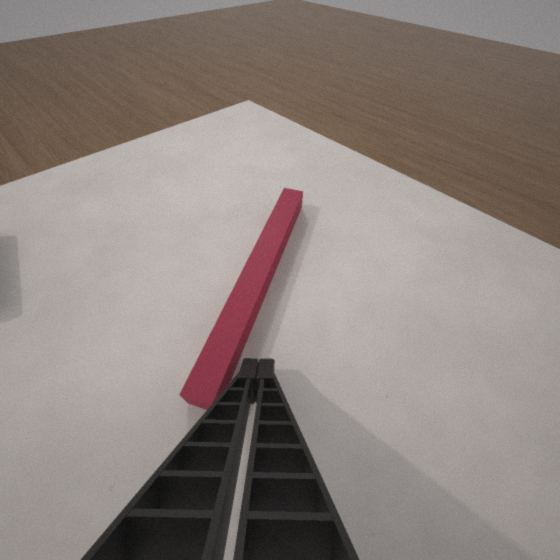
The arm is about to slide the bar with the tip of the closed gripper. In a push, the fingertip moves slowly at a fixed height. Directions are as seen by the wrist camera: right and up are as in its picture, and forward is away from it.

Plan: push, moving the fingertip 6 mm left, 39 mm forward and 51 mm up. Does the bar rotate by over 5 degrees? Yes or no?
Yes
